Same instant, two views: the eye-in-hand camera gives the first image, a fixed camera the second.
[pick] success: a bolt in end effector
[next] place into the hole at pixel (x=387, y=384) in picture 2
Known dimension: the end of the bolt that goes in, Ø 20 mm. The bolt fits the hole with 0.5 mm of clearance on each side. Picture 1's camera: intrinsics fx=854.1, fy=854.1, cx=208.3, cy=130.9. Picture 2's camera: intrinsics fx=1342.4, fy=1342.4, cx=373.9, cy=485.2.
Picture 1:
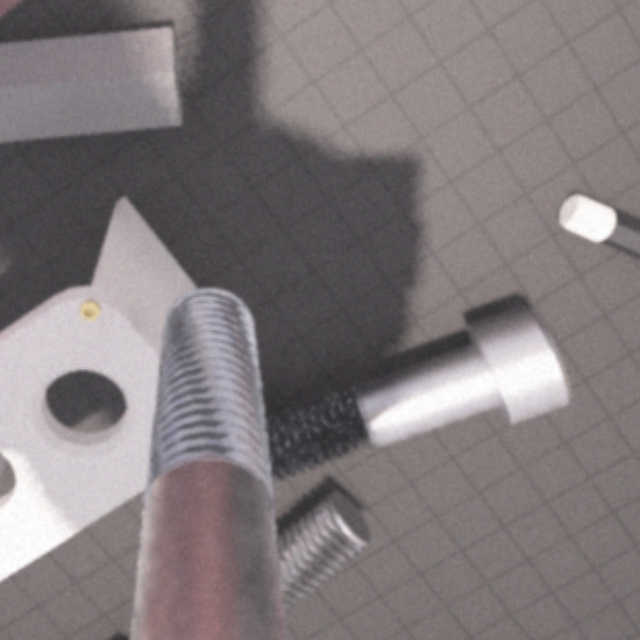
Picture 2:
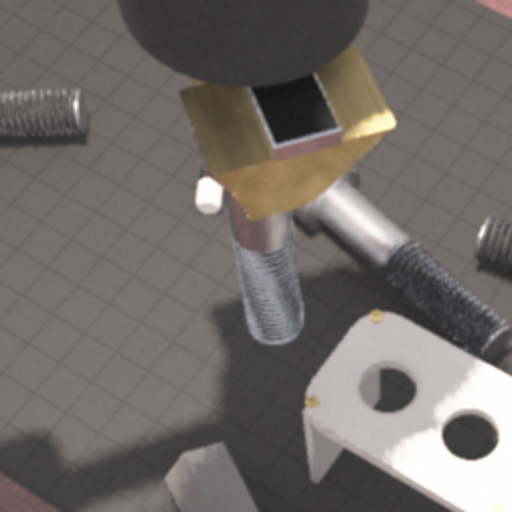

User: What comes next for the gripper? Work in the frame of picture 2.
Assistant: Move the bolt 37.8 mm right and 20.1 mm towards the camera. Then guide it straight in.
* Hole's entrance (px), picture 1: (83, 412)
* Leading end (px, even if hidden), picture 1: (208, 327)
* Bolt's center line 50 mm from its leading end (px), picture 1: (208, 479)
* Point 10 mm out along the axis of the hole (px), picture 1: (77, 438)
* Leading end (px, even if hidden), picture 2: (275, 321)
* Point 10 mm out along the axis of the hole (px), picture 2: (388, 370)
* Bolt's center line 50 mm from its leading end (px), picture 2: (264, 241)
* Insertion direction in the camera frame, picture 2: [0.01, 0.40, 0.92]
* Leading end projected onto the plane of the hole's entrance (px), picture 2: (278, 342)
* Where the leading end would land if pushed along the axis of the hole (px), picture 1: (208, 297)
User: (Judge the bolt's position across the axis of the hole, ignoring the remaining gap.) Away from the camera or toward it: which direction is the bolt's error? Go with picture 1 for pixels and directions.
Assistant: Toward the camera.
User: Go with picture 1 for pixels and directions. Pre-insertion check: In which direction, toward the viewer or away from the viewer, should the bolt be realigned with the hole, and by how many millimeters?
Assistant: Away from the viewer, 34.4 mm
